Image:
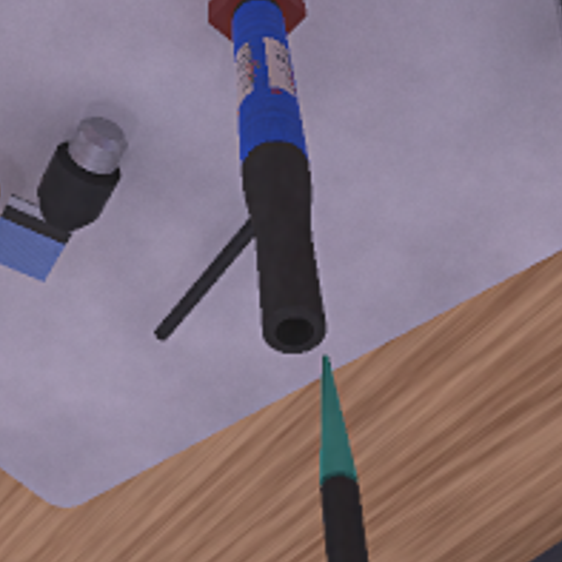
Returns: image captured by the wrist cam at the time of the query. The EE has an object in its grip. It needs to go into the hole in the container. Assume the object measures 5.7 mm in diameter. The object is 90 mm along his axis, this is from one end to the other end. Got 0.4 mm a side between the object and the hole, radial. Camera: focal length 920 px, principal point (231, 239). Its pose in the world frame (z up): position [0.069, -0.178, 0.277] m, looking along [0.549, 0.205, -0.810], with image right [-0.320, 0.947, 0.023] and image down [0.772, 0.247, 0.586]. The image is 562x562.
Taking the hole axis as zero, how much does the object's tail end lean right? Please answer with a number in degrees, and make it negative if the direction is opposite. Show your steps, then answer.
Leading end at (325, 357)
30 mm back along its center line: (342, 514)
If it were straight, that would be at (348, 504)
The difference has a component of 6.7 px left
At about 7.11 px/mm, that's 6.7 / 7.11 = 0.9 mm
Its tail end leans asin(0.9 / 30) = 2° that way, so its leading end points right
So: -2

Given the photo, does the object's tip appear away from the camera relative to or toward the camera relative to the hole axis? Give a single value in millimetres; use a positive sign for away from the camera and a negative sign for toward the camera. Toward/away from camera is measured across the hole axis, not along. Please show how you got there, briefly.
Leading end at (325, 357), hole at (294, 332)
Gap along the axis ≈ 2.5 mm
Pushed straight in, it lands at (323, 347)
Its miss has a component of 18.6 px away from the camera
Scale that way ≈ 4.43 px/mm
Offset = 18.6 / 4.43 = 4.2 mm
So: 4.2

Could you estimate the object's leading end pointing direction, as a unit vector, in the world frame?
[-0.08, -0.01, -1.00]

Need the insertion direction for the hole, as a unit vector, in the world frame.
[0.00, 0.00, -1.00]

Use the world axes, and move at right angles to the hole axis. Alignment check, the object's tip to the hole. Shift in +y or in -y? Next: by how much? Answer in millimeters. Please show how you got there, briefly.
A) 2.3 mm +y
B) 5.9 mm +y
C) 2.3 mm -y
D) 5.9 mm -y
Move right ≈ -4.5 mm, along [-0.46, 0.89, 0.00]
Move away from the camera ≈ -4.2 mm, along [0.89, 0.46, 0.00]
y: -4.5 × 0.89 + -4.2 × 0.46 = -5.9 mm
So: D

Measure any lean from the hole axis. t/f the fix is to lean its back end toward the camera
true

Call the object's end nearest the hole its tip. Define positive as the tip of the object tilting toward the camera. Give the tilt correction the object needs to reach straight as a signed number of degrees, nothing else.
-4
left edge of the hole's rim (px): (275, 334)
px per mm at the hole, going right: 6.0
